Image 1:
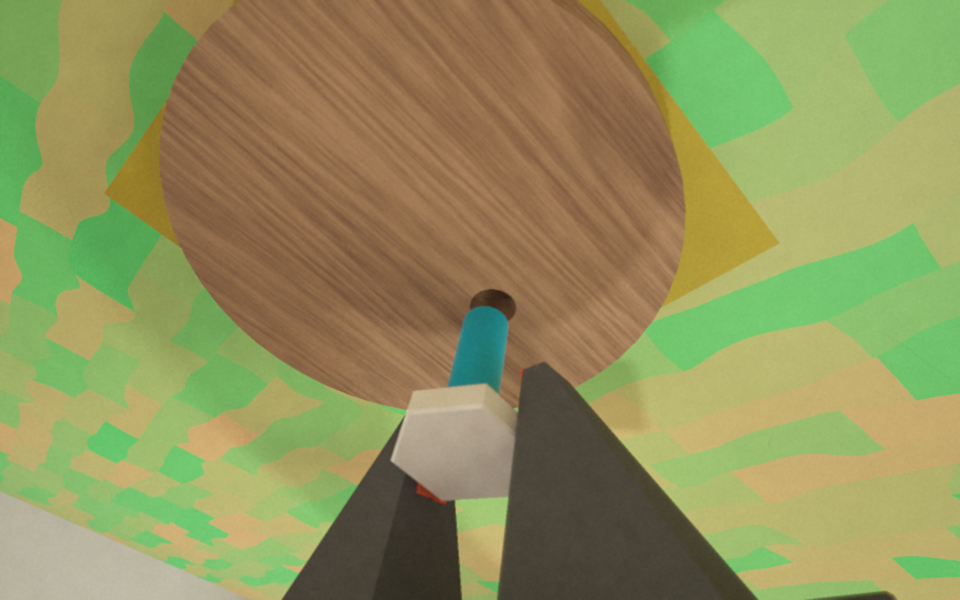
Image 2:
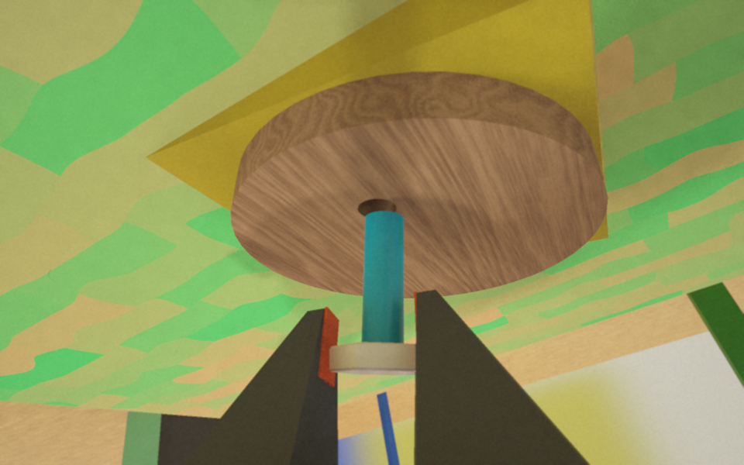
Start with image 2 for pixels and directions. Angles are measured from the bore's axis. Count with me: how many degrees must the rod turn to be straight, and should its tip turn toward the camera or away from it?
7.2 degrees, away from the camera.
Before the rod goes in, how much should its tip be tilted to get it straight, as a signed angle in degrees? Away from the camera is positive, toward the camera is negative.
+7.2°
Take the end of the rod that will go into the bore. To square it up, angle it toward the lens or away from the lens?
Away from the lens
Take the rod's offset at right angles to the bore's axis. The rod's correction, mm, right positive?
-2 mm
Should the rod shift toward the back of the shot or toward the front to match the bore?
Toward the back
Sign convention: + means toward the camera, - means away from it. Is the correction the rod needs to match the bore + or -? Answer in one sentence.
The correction is -.
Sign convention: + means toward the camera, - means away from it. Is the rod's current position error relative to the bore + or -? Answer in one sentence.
The error is +.
